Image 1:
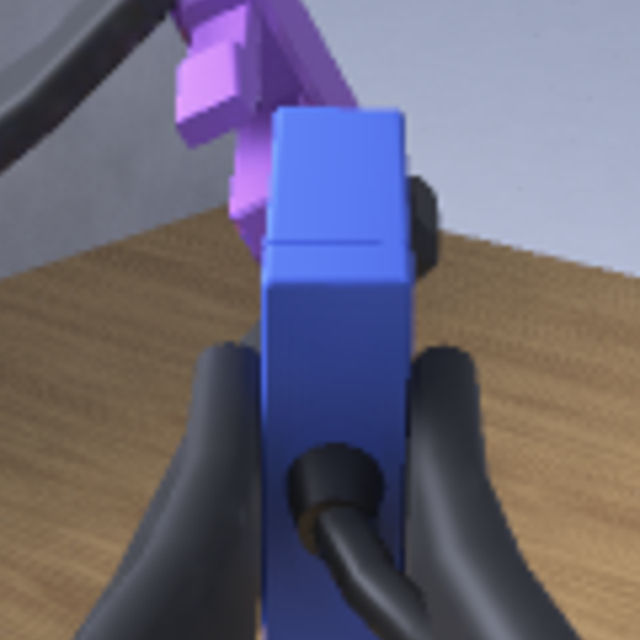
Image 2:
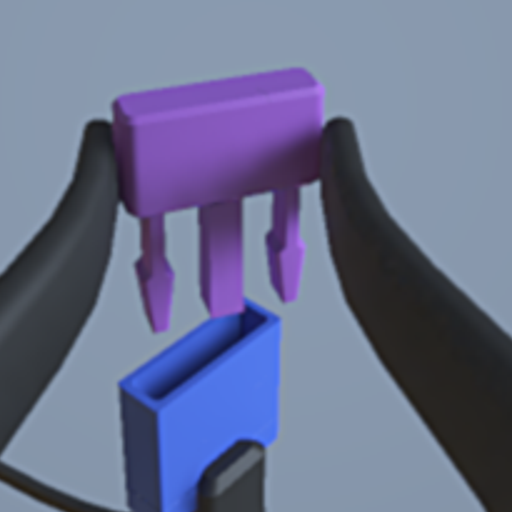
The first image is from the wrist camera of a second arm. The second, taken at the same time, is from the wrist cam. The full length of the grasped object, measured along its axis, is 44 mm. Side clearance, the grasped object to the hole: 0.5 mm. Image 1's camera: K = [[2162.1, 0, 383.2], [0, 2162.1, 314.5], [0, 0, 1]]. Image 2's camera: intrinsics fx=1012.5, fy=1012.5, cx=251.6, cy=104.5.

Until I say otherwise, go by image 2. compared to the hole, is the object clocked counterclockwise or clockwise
clockwise
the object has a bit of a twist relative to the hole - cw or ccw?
cw
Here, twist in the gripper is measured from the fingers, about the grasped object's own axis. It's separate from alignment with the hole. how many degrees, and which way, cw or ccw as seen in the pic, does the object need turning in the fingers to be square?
19° cw
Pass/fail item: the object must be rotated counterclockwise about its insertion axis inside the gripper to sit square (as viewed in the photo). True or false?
False
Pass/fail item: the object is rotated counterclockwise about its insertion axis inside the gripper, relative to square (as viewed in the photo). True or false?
True
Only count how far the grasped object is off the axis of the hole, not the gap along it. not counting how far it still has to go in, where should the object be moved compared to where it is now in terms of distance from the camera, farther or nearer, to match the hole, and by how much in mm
farther, 5 mm
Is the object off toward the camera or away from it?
toward
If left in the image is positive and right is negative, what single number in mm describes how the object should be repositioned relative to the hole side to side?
+4 mm
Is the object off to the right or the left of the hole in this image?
The right
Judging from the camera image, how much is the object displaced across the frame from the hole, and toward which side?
4 mm toward the right
